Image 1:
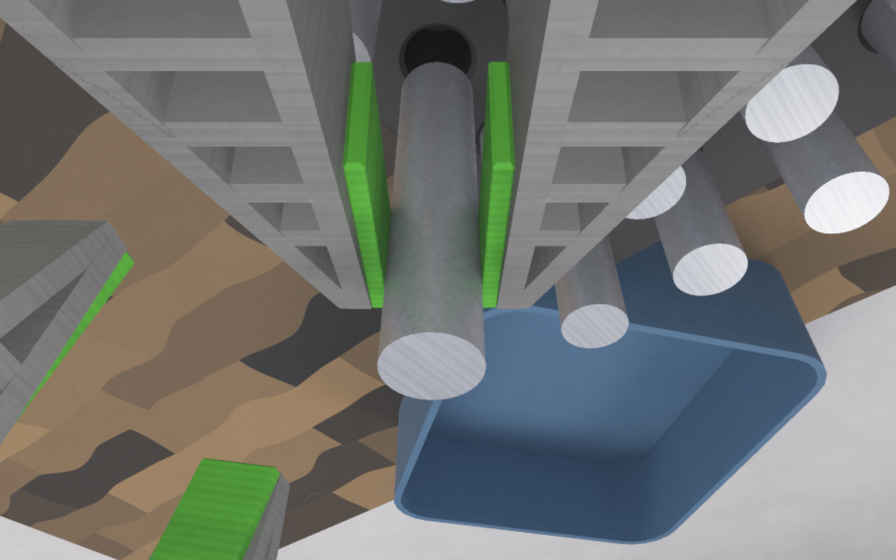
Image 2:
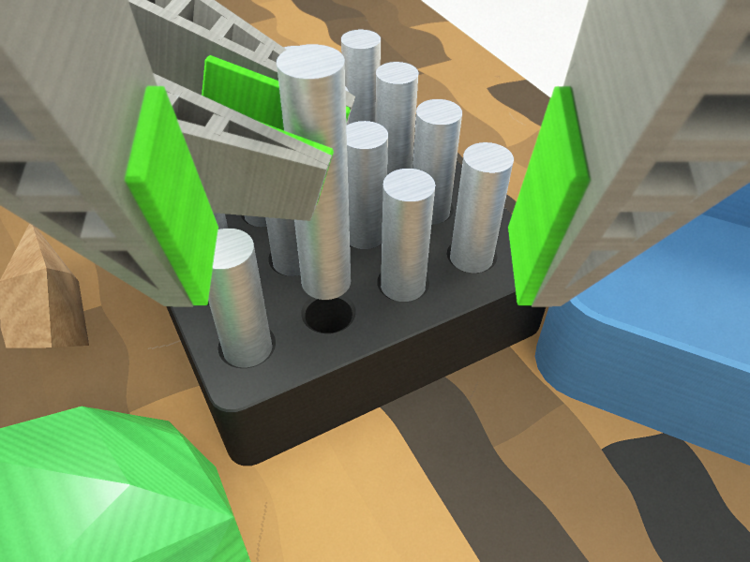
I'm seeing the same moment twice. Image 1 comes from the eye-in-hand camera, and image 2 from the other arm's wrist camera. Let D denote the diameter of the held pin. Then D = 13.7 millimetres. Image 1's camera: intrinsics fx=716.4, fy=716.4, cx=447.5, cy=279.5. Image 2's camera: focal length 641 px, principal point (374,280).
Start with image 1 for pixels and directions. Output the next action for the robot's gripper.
It's lined up and straight, so slide it straight in.
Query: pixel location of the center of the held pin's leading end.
(437,95)
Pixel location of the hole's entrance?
(437,60)
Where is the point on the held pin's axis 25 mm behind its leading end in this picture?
(435,173)
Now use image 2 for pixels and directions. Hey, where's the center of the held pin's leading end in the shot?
(326,281)
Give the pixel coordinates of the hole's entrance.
(328,312)
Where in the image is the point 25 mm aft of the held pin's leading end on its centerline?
(321,213)
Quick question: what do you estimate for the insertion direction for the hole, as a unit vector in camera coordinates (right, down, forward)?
[-0.01, 0.67, 0.74]
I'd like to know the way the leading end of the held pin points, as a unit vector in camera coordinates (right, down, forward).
[-0.01, 0.67, 0.74]
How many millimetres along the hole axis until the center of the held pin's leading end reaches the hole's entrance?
13 mm
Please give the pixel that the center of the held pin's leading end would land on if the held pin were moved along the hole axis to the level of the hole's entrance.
(328,312)
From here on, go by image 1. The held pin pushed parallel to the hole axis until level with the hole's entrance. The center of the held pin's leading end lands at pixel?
(437,60)
